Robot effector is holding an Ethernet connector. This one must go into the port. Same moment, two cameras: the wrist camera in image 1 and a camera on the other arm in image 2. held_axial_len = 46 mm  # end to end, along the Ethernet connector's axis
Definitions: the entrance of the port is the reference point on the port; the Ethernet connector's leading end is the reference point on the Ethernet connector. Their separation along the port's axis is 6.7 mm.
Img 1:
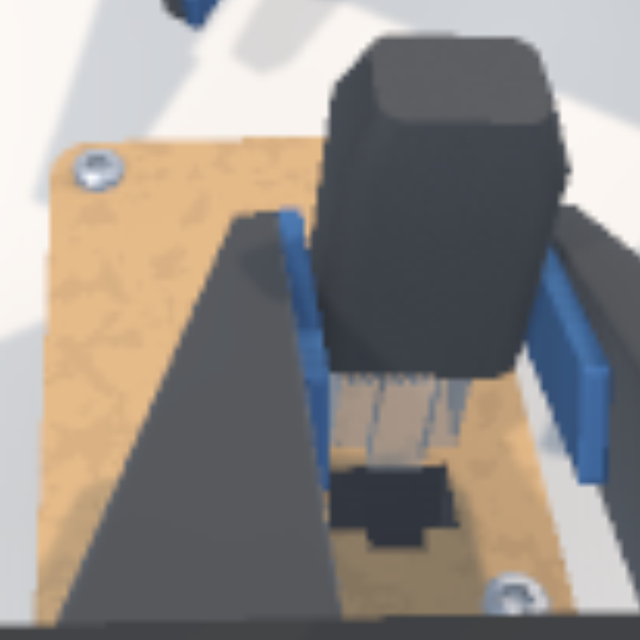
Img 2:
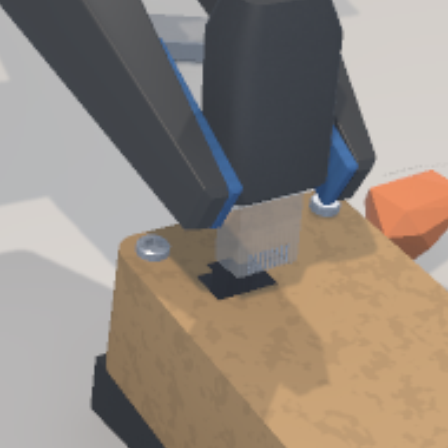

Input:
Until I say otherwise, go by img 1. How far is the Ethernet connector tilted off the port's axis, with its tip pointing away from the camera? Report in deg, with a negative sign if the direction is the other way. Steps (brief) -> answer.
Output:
Tip at (388, 417)
30 mm back along its center line: (432, 209)
If it were straight, that would be at (411, 181)
The difference has a component of 23.4 px toward the camera
At about 8.26 px/mm, that's 23.4 / 8.26 = 2.8 mm
Its back end leans asin(2.8 / 30) = 5° that way, so its tip points away from the camera
Answer: 5
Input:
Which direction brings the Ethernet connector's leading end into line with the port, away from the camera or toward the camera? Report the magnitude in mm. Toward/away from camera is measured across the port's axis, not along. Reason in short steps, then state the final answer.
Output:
Img 1: tip at (388, 417), port at (390, 497)
Img 2: tip at (256, 260), port at (237, 279)
Let g be the gap along the axis, d the offset away from img 1's camera, and s the offset to the right in img 1
s ≈ -0.8 mm
In img 1 it looks 6.9 mm out along the axis: 0.61 g + 0.79 d = 6.9
In img 2 it looks 3.6 mm out along the axis: 0.8 g - 0.53 d - 0.27 s = 3.6
Solving: g = 6.6 mm, d = 3.6 mm
Answer: 3.6 mm toward
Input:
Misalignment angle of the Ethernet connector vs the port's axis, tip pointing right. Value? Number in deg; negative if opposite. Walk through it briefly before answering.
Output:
Tip at (388, 417)
30 mm back along its center line: (432, 209)
If it were straight, that would be at (411, 181)
The difference has a component of 23.1 px right
At about 11.96 px/mm, that's 23.1 / 11.96 = 1.9 mm
Its back end leans asin(1.9 / 30) = 4° that way, so its tip points left
Answer: -4
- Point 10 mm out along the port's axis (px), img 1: (397, 426)
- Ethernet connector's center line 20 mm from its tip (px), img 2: (264, 151)
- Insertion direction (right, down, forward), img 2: [-0.16, 0.80, 0.58]
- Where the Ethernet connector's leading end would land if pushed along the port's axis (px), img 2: (249, 292)
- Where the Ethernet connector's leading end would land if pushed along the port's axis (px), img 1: (384, 464)
